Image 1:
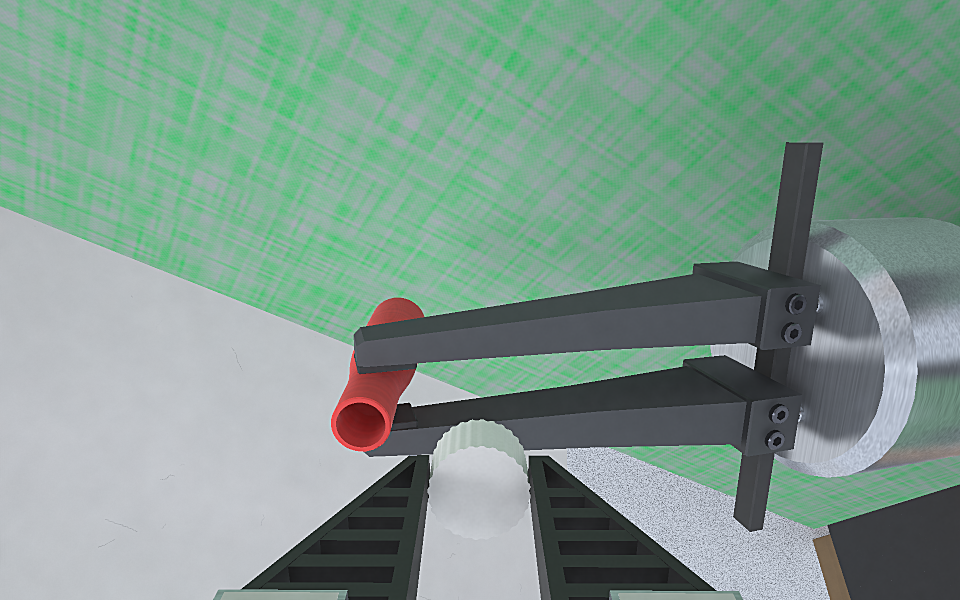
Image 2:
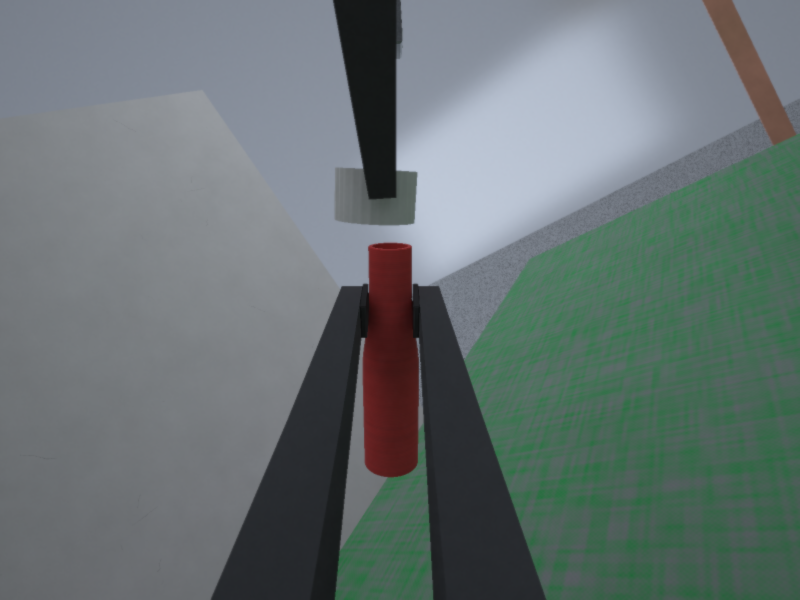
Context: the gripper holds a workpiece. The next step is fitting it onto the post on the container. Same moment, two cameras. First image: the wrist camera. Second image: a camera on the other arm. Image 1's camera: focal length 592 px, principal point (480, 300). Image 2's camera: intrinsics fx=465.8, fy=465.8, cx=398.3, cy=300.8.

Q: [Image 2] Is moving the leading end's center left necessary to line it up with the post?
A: no

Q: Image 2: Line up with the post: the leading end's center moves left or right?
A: right

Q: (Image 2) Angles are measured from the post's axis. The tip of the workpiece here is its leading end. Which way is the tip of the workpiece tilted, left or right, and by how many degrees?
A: Left, 3 degrees

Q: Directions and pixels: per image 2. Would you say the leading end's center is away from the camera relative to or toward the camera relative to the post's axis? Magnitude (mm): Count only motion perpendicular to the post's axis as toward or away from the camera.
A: toward, 26 mm

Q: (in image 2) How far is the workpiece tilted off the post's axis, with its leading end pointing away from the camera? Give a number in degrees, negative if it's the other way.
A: -1

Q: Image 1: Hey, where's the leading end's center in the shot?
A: (479, 463)

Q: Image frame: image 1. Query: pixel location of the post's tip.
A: (360, 425)

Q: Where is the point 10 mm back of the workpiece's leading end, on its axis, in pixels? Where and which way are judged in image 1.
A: (479, 488)

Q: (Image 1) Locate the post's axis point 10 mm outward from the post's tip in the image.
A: (352, 448)

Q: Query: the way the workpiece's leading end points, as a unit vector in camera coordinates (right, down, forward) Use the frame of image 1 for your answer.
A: [0.00, -0.21, 0.98]

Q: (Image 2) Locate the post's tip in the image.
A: (390, 245)

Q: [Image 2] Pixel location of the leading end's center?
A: (374, 220)

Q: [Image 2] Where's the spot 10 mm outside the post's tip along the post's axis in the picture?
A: (389, 212)

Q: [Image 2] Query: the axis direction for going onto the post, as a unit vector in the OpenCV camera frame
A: [0.00, 0.96, 0.28]

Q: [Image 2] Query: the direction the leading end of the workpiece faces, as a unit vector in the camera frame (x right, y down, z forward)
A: [-0.05, 0.96, 0.26]

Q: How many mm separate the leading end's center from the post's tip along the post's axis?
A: 10 mm

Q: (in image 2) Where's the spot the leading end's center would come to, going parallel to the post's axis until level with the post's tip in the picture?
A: (375, 263)

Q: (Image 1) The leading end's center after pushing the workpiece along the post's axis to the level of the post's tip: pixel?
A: (478, 438)
